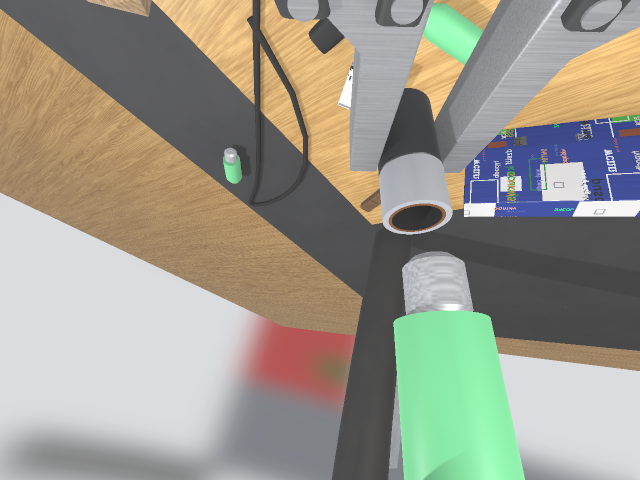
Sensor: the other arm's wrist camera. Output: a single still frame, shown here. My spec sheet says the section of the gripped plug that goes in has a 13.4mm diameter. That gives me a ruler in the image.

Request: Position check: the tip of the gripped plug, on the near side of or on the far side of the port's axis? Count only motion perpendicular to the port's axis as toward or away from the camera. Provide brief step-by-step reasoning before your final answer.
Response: Tip at (431, 260), port at (416, 218)
Gap along the axis ≈ 16.0 mm
Pushed straight in, it lands at (422, 201)
Its miss has a component of 16.4 px to the near side
Scale that way ≈ 1.93 px/mm
Offset = 16.4 / 1.93 = 8.5 mm
So: Near side

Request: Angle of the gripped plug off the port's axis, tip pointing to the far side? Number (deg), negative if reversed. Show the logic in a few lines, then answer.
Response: If it were straight, the gripped plug would be seen about 69° from end-on
It's seen about 67° from end-on
Its tail end leans 69 - 67 = 2° to the near side, so its tip points to the far side
So: 2

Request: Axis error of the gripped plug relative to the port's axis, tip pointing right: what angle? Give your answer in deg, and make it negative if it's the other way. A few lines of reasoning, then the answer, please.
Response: Tip at (431, 260)
30 mm back along its center line: (452, 410)
If it were straight, that would be at (454, 410)
The difference has a component of 2.9 px left
At about 5.81 px/mm, that's 2.9 / 5.81 = 0.5 mm
Its tail end leans asin(0.5 / 30) = 1° that way, so its tip points right
So: 1

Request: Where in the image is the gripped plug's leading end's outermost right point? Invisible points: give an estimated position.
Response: (453, 257)

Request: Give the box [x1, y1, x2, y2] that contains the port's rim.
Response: [391, 205, 442, 230]

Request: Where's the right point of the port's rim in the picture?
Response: (442, 214)

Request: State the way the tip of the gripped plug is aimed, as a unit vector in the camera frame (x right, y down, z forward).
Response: [0.03, -0.89, 0.45]

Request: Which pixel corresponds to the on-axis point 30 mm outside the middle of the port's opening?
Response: (432, 329)
